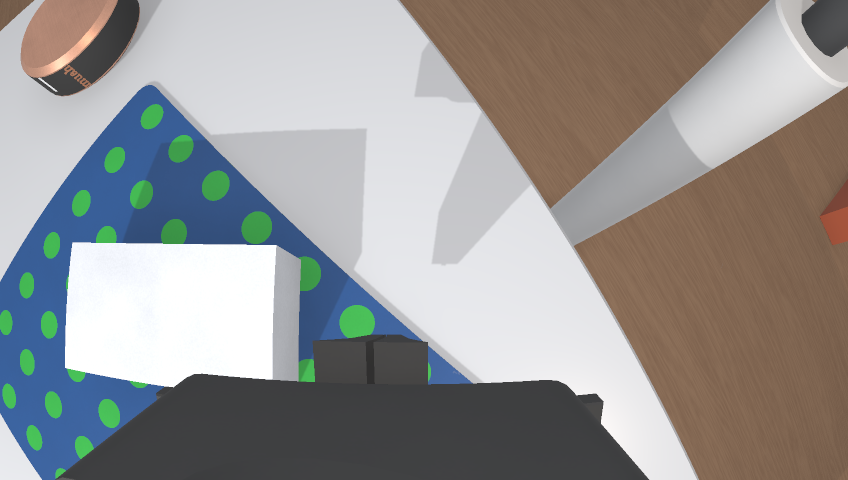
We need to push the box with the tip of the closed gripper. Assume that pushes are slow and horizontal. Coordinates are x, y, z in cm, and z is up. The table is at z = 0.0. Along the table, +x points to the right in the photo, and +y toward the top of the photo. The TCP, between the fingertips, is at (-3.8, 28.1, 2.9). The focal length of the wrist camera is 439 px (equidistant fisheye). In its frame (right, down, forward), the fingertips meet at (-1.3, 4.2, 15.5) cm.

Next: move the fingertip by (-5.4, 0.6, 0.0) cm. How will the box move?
It slides along with almost no turn.

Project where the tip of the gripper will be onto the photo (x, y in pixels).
(247, 334)
